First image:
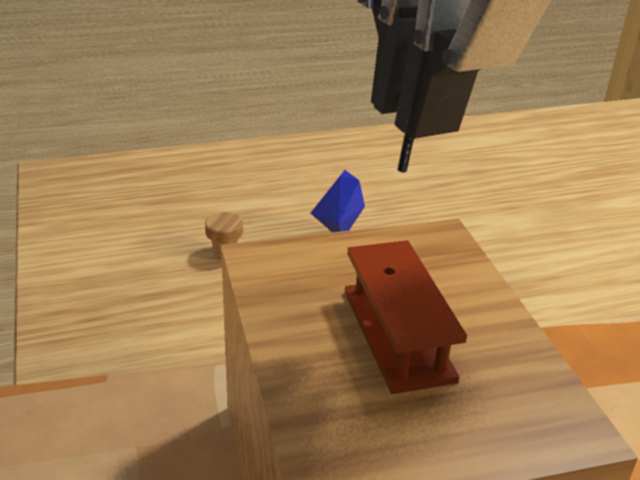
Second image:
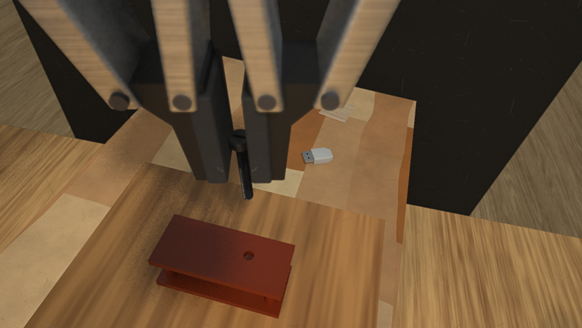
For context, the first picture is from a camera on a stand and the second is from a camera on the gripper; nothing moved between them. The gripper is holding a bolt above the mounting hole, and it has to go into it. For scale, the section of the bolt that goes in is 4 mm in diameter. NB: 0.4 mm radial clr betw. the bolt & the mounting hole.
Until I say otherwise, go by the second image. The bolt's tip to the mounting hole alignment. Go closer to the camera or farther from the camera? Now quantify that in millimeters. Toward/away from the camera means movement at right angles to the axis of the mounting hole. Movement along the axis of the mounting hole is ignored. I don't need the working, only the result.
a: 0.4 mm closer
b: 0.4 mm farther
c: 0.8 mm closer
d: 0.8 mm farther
d
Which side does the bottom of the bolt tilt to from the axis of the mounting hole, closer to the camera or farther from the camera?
farther
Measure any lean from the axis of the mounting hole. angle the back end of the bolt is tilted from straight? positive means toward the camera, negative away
+3°
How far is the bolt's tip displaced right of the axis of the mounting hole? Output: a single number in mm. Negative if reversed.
0.0
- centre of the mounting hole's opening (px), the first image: (389, 271)
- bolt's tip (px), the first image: (402, 170)
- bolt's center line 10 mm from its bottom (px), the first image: (407, 146)
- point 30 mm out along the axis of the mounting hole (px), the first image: (396, 206)
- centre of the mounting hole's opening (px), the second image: (248, 255)
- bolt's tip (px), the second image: (248, 196)
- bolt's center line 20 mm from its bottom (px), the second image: (243, 160)
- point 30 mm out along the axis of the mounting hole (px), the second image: (248, 217)
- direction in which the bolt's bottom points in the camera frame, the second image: [0.00, 0.65, 0.76]
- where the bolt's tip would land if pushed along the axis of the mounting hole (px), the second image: (248, 257)
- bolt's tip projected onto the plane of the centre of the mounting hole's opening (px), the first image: (390, 270)
